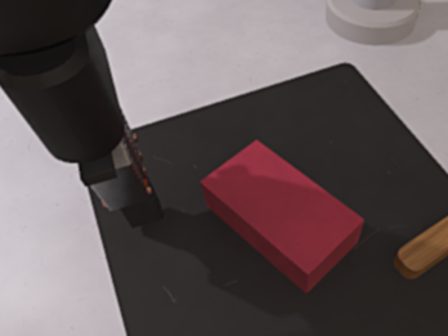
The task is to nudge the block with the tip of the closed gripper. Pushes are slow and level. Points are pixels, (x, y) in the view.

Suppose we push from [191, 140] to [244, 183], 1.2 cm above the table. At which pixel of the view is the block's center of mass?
[280, 212]

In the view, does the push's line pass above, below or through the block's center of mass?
Through it

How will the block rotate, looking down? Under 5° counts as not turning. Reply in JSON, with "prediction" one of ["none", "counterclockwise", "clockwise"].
{"prediction": "none"}
